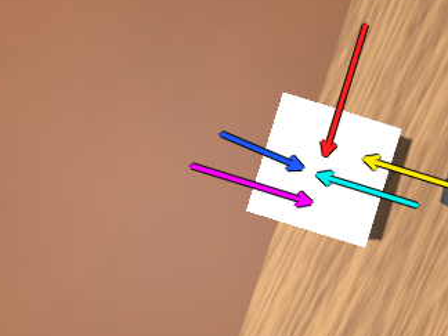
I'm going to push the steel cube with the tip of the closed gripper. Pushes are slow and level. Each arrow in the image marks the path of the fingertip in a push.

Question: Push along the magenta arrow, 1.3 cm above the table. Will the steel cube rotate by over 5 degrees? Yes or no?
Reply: Yes
